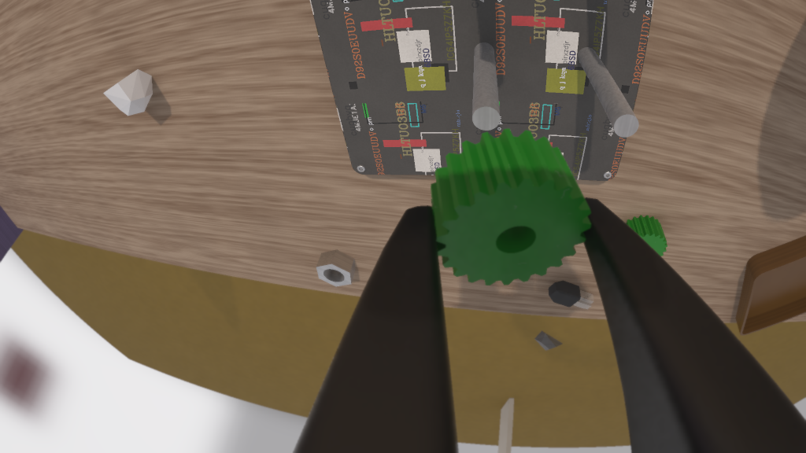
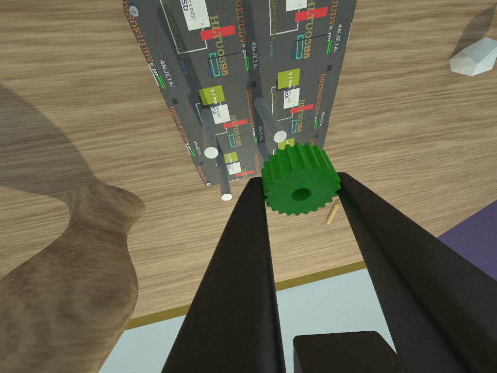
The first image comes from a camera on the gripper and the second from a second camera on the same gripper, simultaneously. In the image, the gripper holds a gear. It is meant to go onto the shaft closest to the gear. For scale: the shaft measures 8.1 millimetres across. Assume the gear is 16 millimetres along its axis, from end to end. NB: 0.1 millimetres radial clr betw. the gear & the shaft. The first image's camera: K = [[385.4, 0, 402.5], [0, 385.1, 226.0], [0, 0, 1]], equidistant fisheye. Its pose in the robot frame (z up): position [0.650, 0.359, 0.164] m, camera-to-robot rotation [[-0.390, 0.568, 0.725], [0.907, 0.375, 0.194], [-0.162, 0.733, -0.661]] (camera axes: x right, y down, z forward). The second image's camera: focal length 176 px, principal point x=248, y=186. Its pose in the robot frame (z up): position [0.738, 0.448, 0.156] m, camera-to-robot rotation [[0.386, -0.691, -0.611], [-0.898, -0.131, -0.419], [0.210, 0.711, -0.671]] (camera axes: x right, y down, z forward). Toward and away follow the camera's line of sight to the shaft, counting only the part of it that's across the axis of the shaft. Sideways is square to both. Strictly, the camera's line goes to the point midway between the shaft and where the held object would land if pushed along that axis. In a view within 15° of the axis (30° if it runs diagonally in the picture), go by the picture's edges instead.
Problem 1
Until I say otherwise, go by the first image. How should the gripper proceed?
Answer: Tilt the gear's back end 11 degrees left, pivoting on its leading end. Move the gear 3.3 mm left. Then slide it straight on.
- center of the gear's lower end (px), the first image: x=500, y=188
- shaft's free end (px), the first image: x=486, y=118
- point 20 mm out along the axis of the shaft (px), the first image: x=486, y=160
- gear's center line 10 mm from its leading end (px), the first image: x=510, y=220
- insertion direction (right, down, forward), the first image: [0.16, -0.73, 0.66]
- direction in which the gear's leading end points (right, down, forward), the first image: [-0.02, -0.73, 0.68]
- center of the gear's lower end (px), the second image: x=294, y=170
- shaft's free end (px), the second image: x=280, y=136
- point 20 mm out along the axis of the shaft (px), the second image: x=292, y=156
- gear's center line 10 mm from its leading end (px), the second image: x=298, y=185
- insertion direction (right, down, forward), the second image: [-0.21, -0.71, 0.67]
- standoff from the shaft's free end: 30.2 mm
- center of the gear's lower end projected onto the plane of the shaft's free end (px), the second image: x=274, y=137
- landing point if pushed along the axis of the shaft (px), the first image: x=497, y=119
